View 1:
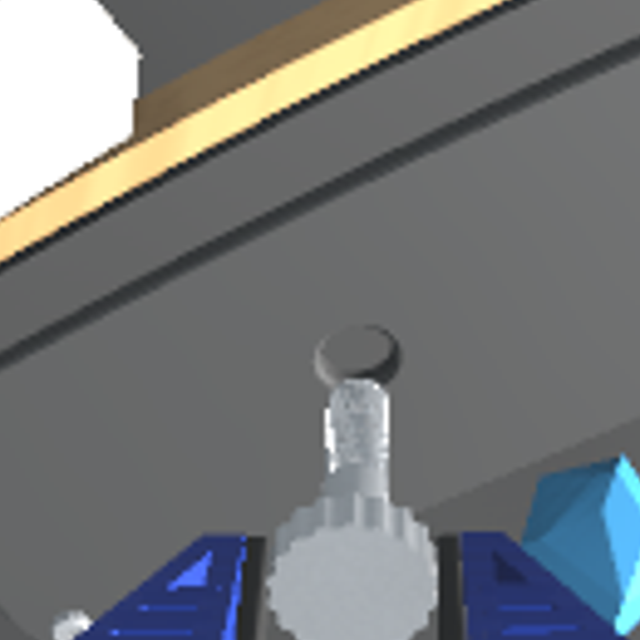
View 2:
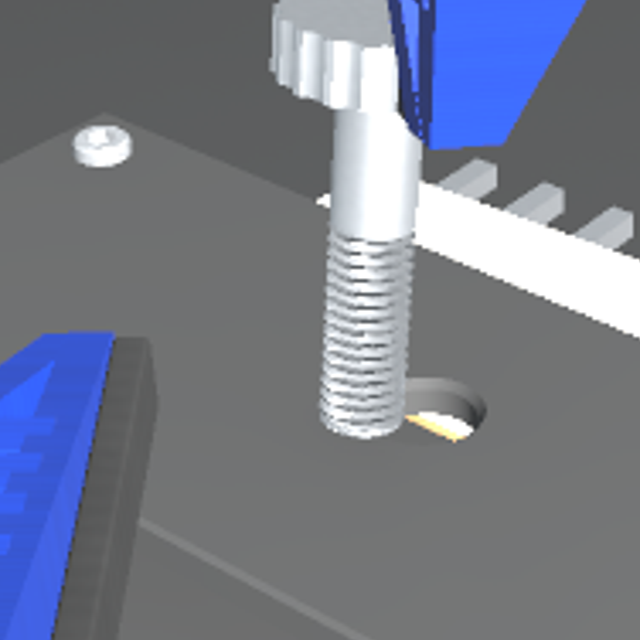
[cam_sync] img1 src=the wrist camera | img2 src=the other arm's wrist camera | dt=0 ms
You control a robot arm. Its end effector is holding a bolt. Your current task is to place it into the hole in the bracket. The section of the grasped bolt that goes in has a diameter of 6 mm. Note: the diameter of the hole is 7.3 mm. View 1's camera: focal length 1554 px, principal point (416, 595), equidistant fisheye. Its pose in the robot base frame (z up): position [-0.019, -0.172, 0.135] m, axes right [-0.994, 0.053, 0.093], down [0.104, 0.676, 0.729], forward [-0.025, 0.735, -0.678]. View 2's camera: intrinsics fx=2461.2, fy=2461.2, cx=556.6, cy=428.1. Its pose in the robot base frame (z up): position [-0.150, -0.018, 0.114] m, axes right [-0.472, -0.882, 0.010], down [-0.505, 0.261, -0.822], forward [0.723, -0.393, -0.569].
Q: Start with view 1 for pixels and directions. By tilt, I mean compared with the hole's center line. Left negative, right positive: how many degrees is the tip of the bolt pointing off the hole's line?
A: 4°
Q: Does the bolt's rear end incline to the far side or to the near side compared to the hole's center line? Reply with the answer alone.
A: Near side
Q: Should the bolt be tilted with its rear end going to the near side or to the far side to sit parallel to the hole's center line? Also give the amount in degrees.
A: 8 deg to the far side
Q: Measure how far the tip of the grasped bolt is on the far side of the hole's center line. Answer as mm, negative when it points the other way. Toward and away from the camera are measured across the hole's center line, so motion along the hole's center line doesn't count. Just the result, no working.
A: 5
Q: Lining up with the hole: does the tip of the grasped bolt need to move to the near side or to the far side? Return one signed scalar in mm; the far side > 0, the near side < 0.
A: -5
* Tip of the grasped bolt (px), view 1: (358, 401)
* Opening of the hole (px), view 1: (357, 359)
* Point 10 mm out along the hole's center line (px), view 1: (364, 426)
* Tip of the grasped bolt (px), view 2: (360, 419)
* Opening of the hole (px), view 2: (425, 410)
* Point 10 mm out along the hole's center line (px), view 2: (422, 289)
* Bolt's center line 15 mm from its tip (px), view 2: (373, 220)
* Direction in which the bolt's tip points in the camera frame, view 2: [-0.09, 0.88, 0.46]
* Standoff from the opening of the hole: 1 mm
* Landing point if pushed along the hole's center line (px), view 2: (361, 426)
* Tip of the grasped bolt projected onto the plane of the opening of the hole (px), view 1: (358, 398)
